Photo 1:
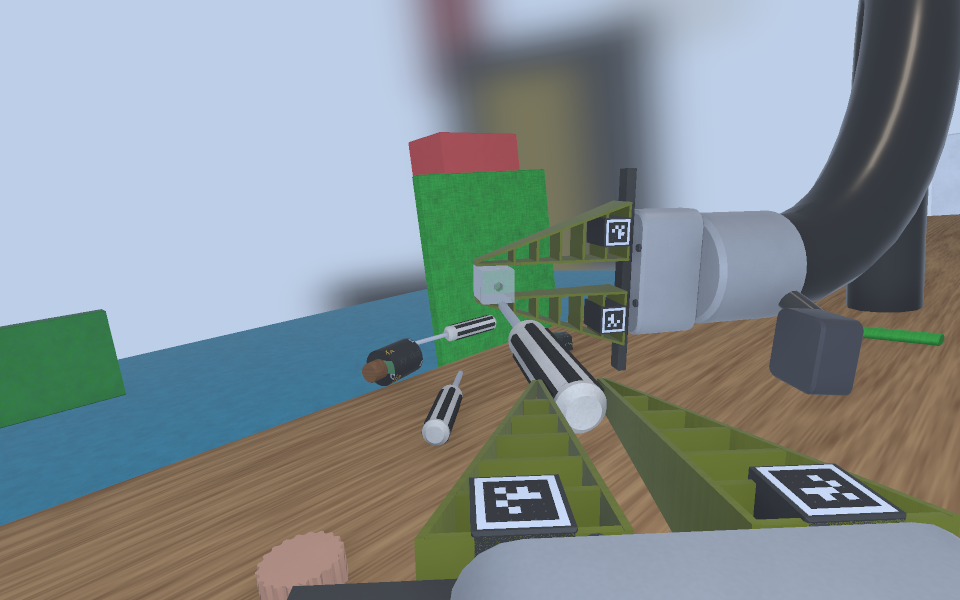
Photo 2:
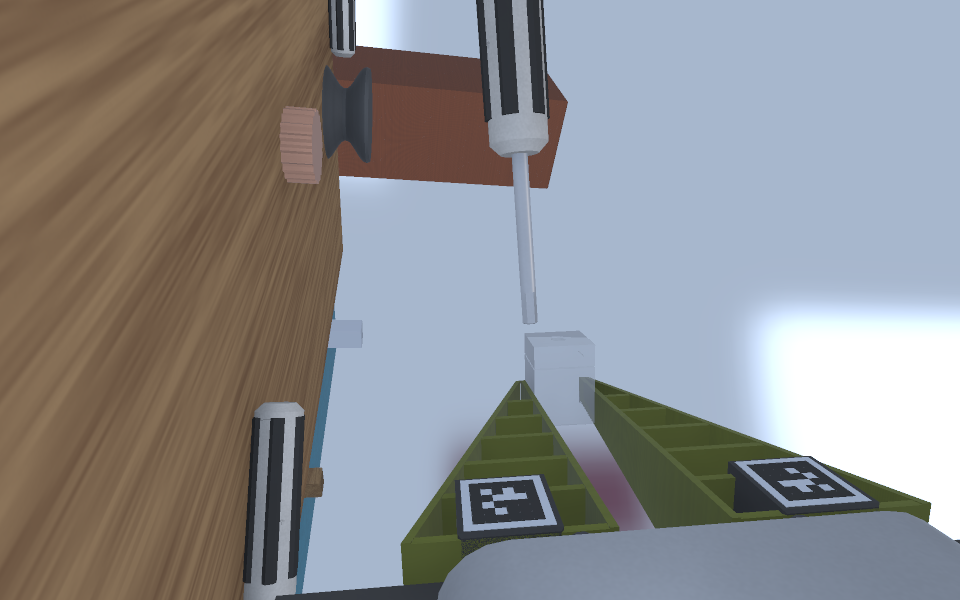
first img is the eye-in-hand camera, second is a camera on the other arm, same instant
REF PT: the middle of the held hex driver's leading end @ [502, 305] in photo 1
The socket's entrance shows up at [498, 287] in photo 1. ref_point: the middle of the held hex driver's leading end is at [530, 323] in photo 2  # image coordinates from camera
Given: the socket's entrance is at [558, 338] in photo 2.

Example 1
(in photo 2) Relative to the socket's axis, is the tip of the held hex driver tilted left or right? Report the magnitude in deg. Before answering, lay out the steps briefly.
Tip at [530, 323]
50 mm back along its center line: [520, 161]
If it were straight, that would be at [528, 159]
The difference has a component of 8.5 px left
At about 3.34 px/mm, that's 8.5 / 3.34 = 2.5 mm
Its rear end leans asin(2.5 / 50) = 3° that way, so its tip points right
Answer: right, 3°

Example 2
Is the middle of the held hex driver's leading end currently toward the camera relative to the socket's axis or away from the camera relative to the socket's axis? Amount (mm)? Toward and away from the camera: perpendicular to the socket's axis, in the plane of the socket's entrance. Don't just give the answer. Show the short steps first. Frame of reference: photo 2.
Photo 2: tip at [530, 323], socket at [558, 338]
Photo 1: tip at [502, 305], socket at [498, 287]
Let g be the gap along the axis, d the offset away from photo 2's camera, and s the offset to the right in photo 2
s ≈ -8.7 mm
In photo 2 it looks 4.8 mm out along the axis: 0.97 g + 0.25 d + 0.01 s = 4.8
In photo 1 it looks 7.6 mm out along the axis: 0.32 g - 0.83 d - 0.45 s = 7.6
Solving: g = 5.6 mm, d = -2.3 mm
Answer: toward, 2.3 mm

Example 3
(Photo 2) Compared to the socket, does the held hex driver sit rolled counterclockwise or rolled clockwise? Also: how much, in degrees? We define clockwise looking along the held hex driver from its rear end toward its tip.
Hard to tell from this view: somewhere between 5° clockwise and 23° counterclockwise. I'd look again from closer, or from another side.

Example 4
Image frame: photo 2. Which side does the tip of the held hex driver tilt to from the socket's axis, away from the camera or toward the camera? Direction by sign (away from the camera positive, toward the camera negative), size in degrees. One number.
-2

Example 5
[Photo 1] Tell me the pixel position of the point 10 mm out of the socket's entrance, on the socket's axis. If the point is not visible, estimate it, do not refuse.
[503, 290]

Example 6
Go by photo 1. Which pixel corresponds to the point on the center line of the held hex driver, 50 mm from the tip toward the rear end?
[525, 335]

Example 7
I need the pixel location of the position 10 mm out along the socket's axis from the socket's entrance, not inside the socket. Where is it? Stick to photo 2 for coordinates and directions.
[557, 307]

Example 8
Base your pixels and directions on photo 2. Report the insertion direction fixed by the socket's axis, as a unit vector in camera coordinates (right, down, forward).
[0.03, 0.98, 0.18]

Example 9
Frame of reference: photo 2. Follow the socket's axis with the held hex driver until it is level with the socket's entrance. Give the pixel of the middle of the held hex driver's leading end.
[530, 340]

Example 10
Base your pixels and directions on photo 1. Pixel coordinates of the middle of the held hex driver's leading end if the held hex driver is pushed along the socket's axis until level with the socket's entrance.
[499, 302]

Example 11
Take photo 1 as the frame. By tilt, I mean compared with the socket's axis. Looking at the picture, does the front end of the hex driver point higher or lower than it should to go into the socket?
higher

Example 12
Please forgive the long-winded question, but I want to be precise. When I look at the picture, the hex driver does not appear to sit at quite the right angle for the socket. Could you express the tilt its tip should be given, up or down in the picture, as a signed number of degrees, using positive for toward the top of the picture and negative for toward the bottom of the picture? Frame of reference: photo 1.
-2°

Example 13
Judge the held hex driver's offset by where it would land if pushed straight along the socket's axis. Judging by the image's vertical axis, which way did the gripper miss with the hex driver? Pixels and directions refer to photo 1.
Down

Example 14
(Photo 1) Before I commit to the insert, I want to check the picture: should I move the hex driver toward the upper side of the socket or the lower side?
Move it toward the upper side in the picture.
